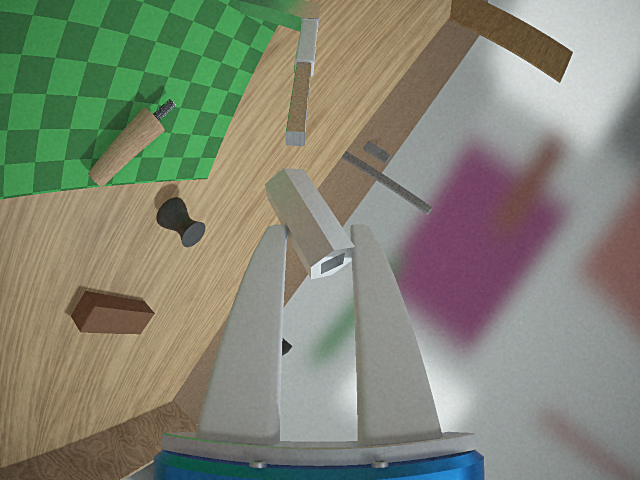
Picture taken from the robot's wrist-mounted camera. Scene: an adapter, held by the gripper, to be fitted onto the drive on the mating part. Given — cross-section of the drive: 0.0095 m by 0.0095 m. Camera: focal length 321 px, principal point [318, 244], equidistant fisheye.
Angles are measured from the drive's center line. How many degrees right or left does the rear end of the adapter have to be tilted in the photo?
29° left.
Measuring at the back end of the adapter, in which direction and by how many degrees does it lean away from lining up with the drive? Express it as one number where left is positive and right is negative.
-29°
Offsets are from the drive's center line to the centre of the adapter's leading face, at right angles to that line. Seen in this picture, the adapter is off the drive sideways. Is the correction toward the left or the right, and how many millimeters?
Toward the right, 2 mm
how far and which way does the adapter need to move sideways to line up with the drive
2 mm right
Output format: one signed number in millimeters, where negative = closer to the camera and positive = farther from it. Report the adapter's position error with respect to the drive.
3
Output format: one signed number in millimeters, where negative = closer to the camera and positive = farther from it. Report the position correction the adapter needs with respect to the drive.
-3
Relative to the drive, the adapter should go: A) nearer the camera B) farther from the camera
A
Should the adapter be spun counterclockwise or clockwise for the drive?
Clockwise
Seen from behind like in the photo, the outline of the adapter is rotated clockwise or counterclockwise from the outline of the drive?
counterclockwise
